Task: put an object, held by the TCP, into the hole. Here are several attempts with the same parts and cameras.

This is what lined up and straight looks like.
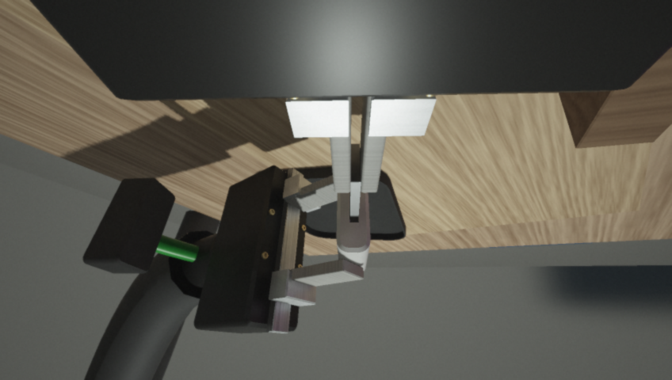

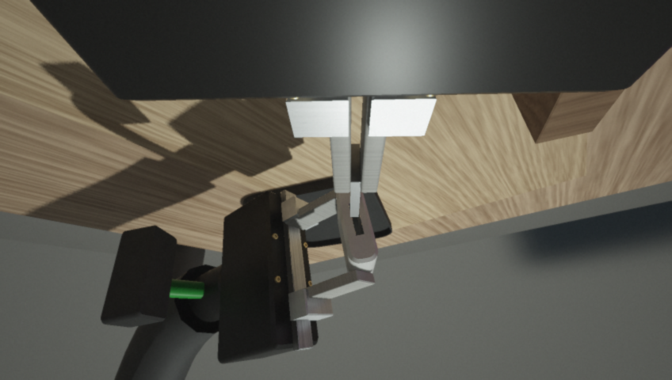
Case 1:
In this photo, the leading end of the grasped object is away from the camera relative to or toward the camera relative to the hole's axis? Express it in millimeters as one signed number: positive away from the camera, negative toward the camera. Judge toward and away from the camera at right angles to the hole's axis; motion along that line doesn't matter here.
0
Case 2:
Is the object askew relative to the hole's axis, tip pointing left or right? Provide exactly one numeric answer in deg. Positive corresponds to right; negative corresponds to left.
0
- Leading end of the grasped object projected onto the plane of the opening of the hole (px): (353, 217)

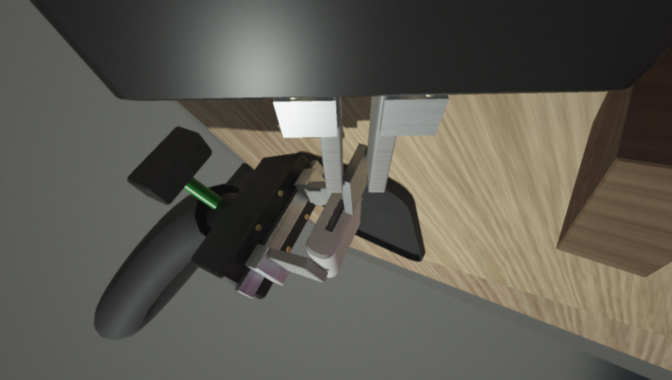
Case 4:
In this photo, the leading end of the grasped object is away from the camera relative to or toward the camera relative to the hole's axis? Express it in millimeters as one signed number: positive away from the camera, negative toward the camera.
2
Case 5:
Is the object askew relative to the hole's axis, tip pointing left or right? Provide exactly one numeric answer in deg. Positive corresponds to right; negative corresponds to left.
2
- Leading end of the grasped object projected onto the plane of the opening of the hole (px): (356, 210)
